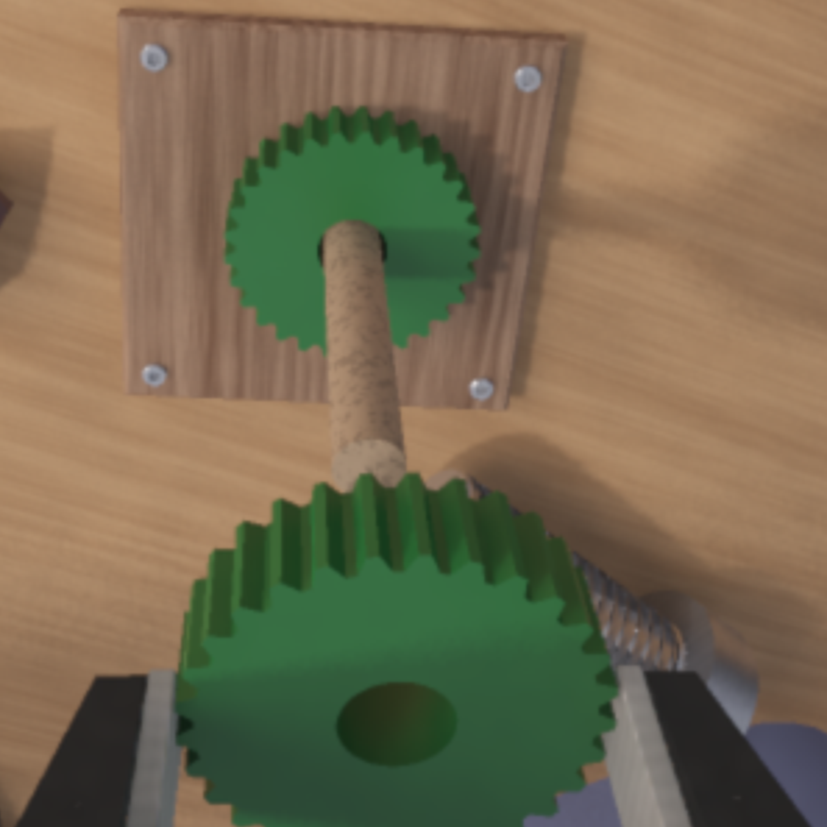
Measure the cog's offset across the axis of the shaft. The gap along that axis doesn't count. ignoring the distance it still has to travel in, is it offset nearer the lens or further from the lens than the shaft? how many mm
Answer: further from the lens, 0.6 mm
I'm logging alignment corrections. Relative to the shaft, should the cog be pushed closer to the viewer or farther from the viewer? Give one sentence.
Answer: It should be pushed closer to the viewer.
